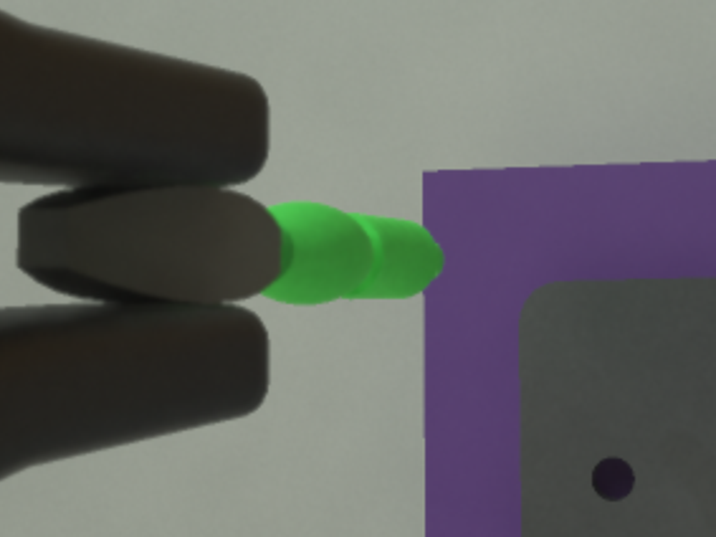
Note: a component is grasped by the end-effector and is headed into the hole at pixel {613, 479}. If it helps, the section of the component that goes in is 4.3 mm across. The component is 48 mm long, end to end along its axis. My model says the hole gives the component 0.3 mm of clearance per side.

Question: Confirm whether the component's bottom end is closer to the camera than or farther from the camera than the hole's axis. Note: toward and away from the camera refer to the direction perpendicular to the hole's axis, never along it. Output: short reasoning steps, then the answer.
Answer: Tip at (423, 260), hole at (613, 479)
Gap along the axis ≈ 19.0 mm
Pushed straight in, it lands at (496, 264)
Its miss has a component of 70.8 px farther from the camera
Scale that way ≈ 8.6 px/mm
Offset = 70.8 / 8.6 = 8.2 mm
Final answer: farther
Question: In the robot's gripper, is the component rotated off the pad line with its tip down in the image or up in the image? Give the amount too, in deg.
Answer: down, 2°
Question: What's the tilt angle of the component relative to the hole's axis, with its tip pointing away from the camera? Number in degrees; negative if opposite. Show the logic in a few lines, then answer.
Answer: Tip at (423, 260)
30 mm back along its center line: (240, 249)
If it were straight, that would be at (240, 249)
The difference has a component of 0.0 px closer to the camera
At about 13.27 px/mm, that's 0.0 / 13.27 = 0.0 mm
Its rear end leans asin(0.0 / 30) = 0° that way
Final answer: 0
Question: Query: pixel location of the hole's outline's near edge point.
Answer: (634, 474)
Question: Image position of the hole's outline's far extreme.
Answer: (592, 483)
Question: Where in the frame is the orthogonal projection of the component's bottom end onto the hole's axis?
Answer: (559, 512)
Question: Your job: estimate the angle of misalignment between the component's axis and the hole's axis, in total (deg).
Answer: 0°
